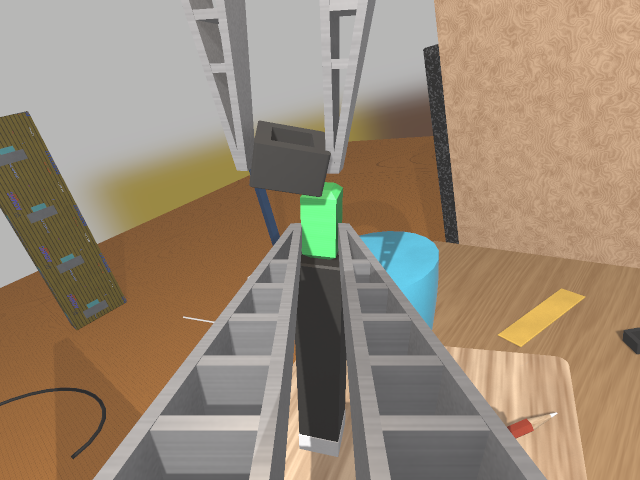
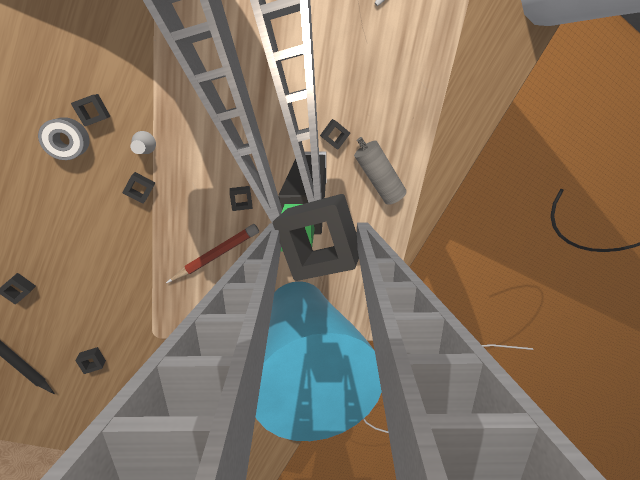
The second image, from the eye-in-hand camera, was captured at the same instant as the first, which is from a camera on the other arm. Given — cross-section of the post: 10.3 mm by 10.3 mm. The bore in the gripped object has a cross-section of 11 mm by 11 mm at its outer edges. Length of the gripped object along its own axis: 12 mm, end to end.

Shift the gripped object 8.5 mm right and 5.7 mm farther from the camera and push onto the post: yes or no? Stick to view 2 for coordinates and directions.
No. That move goes the wrong way. Swing the gripped object's rear end 12 degrees right, pivoting on its leading end. Turn it 18 degrees clockwise, as seen from its rear end. Shift the gripped object 8.5 mm left and 5.7 mm farther from the camera. Then guide it straight on.

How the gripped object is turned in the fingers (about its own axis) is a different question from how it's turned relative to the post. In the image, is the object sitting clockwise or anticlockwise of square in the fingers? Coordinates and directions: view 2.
anticlockwise

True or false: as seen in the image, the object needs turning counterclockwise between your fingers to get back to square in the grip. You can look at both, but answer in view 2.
False
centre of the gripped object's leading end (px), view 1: [285, 177]
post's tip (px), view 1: [322, 185]
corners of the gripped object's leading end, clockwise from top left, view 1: [253, 159], [316, 169], [321, 198], [248, 187]
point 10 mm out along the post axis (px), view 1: [322, 150]
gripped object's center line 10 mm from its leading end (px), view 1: [291, 143]
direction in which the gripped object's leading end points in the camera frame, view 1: [-0.20, 0.83, 0.52]
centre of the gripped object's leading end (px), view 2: [323, 230]
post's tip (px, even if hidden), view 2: [294, 239]
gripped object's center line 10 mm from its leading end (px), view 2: [315, 242]
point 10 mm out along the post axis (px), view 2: [291, 252]
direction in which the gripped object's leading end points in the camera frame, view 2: [0.25, -0.36, 0.90]
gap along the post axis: 3.0 mm
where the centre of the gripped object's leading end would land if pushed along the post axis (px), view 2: [324, 226]
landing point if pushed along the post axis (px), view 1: [286, 188]
